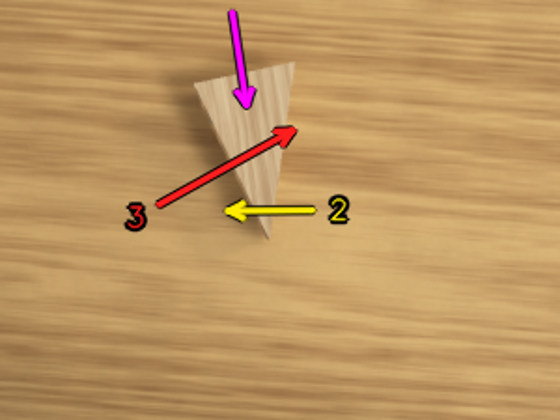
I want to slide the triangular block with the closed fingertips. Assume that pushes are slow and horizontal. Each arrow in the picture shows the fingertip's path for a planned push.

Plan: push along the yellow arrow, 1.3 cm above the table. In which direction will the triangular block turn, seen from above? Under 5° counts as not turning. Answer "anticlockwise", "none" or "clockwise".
clockwise

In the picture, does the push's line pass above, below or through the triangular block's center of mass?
Below it

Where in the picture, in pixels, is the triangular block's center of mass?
[251, 134]

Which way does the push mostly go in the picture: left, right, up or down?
left

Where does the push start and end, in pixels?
From [312, 210] to [228, 210]
